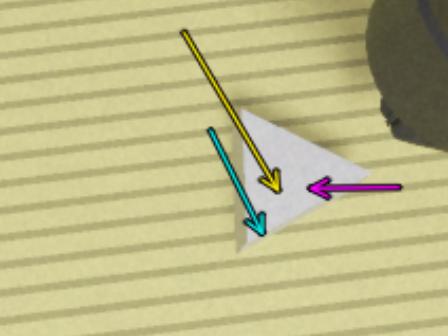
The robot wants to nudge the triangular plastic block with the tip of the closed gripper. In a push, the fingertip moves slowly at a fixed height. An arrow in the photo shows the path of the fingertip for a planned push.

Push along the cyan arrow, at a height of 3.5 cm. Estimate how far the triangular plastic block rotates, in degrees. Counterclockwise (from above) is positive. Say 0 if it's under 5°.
20
